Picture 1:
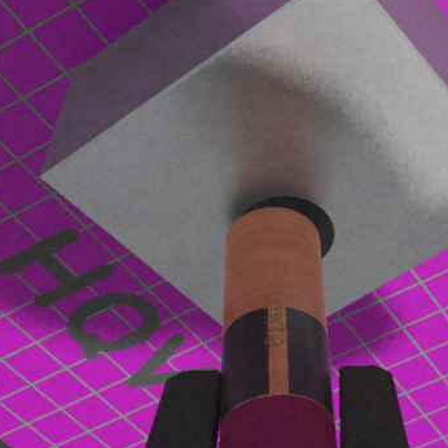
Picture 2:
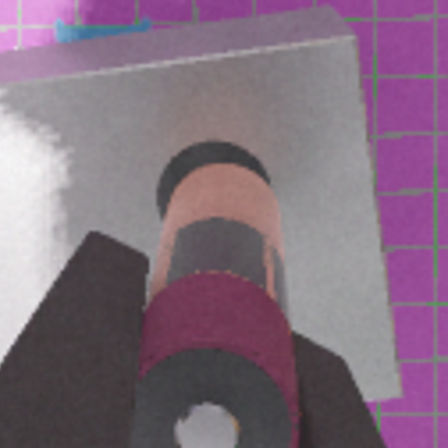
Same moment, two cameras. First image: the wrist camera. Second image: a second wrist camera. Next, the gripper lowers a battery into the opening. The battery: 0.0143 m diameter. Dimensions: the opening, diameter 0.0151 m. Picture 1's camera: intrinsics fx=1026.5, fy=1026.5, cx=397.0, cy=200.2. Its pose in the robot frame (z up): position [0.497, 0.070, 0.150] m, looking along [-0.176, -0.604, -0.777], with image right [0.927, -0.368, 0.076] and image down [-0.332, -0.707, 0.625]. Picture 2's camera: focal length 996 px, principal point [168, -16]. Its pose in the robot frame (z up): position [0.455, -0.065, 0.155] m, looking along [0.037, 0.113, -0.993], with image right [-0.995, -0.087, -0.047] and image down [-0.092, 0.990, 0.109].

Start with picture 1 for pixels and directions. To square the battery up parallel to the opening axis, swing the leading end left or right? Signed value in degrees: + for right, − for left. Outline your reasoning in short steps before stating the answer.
Leading end at [272, 242]
30 mm back along its center line: [276, 394]
If it were straight, that would be at [268, 395]
The difference has a component of 8.2 px right
At about 7.84 px/mm, that's 8.2 / 7.84 = 1.0 mm
Its rear end leans asin(1.0 / 30) = 2° that way, so its leading end points left
=> 2
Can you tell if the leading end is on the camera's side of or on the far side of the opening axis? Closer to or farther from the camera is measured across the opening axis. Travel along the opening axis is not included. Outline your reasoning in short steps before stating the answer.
Picture 1: leading end at [272, 242], opening at [285, 234]
Picture 2: leading end at [223, 217], opening at [214, 197]
Let g be the gap along the axis, d the offset away from picture 1's camera, and s the offset to the right in picture 1
s ≈ -1.9 mm
In picture 1 it looks 1.2 mm out along the axis: 0.65 g + 0.76 d + 0.01 s = 1.2
In picture 2 it looks 2.4 mm out along the axis: 0.31 g - 0.81 d - 0.5 s = 2.4
Solving: g = 2.7 mm, d = -0.7 mm
=> Camera's side
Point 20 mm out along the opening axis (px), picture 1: [284, 328]
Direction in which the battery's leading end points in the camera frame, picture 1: [-0.11, -0.62, 0.78]
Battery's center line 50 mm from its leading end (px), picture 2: [208, 428]
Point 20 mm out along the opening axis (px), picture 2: [214, 256]
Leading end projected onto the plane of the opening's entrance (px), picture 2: [223, 210]
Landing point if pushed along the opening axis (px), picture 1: [273, 230]
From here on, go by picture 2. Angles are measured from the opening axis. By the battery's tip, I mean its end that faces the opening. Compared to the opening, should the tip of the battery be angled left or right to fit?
Left.
